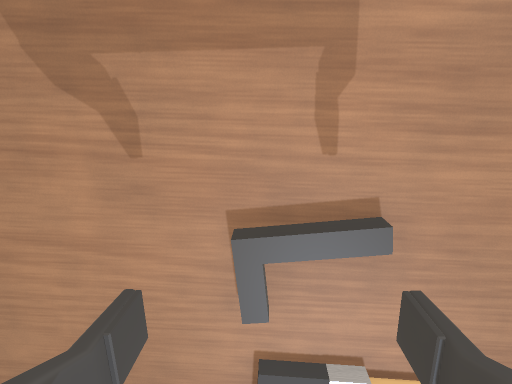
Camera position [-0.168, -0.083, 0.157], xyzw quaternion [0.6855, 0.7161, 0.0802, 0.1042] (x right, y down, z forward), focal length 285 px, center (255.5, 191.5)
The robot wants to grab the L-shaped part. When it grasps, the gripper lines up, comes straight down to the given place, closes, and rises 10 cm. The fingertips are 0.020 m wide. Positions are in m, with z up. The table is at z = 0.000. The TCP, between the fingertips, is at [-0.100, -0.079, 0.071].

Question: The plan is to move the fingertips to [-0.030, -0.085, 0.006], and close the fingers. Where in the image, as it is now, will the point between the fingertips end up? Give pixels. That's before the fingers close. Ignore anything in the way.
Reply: [253, 339]

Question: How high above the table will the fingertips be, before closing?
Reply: 0.006 m

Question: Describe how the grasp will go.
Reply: The fingers miss it, and close on air.

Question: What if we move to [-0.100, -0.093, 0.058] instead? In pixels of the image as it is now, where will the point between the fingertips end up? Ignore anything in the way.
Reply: [233, 291]

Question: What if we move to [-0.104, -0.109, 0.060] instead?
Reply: [192, 283]

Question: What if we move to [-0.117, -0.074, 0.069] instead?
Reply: [286, 268]

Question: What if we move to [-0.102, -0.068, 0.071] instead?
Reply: [303, 312]
